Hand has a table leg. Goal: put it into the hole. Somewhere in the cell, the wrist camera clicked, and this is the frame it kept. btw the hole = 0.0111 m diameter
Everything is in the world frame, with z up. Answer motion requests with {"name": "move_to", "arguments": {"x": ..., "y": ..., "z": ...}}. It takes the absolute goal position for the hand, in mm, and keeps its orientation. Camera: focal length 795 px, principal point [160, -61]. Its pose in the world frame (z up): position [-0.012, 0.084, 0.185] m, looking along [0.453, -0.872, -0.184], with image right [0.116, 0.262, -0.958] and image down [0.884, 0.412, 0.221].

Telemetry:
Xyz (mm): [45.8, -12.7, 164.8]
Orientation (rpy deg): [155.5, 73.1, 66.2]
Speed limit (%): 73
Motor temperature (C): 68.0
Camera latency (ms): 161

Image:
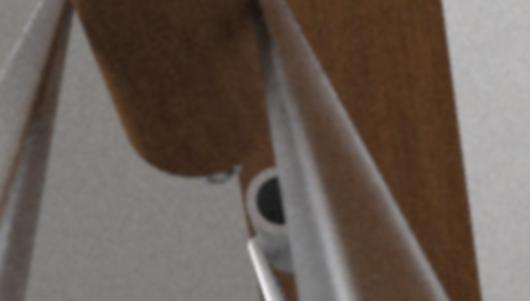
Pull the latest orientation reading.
[155.5, 73.1, 66.2]
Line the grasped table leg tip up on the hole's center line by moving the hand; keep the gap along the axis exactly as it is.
{"name": "move_to", "arguments": {"x": 44.1, "y": -11.2, "z": 155.4}}
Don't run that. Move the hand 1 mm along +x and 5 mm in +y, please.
{"name": "move_to", "arguments": {"x": 46.8, "y": -7.7, "z": 164.8}}
